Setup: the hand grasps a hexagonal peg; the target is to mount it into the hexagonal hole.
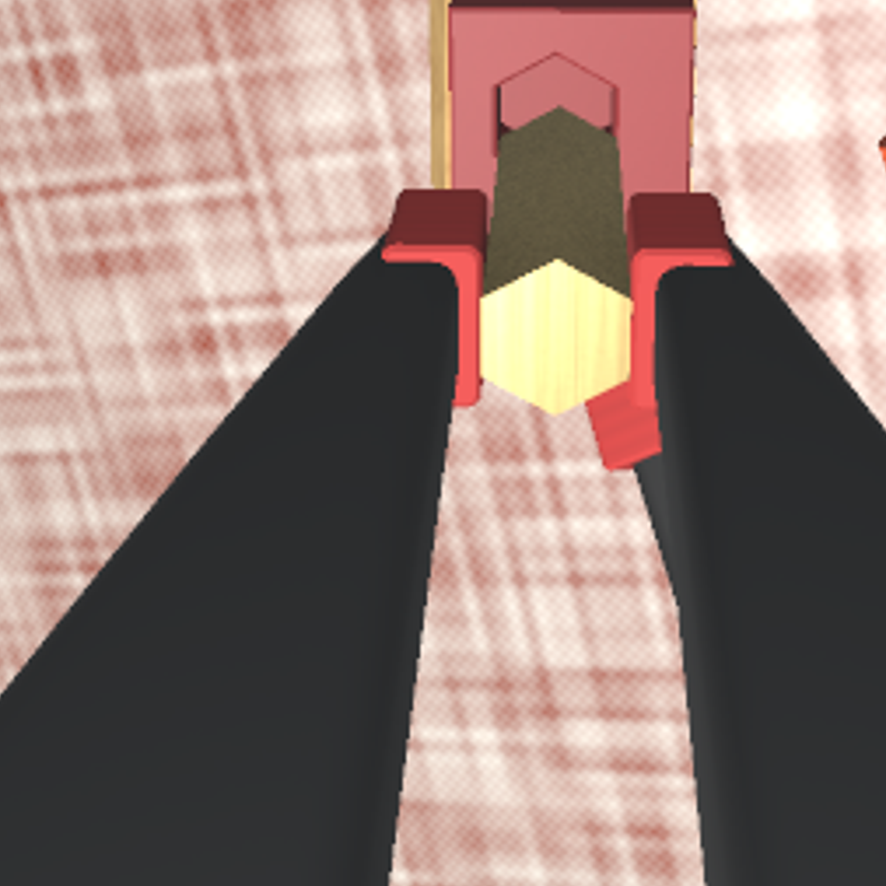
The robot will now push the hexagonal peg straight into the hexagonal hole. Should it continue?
Yes. It's lined up and straight, so push it straight in.
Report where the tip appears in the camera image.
(558, 169)
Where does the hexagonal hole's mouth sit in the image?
(555, 121)
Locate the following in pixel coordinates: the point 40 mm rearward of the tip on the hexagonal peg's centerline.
(556, 330)
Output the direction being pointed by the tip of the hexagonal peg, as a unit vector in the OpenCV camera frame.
[0.00, -0.27, 0.96]
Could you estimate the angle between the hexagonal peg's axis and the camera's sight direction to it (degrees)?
21 deg
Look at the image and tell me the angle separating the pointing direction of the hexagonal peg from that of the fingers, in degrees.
0 deg
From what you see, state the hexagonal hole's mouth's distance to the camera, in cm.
20.4 cm
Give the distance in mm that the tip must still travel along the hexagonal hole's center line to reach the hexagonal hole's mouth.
15 mm
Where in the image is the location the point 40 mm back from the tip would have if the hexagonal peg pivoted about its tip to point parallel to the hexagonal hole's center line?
(556, 330)
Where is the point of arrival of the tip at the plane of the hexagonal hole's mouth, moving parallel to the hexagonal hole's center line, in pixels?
(559, 125)
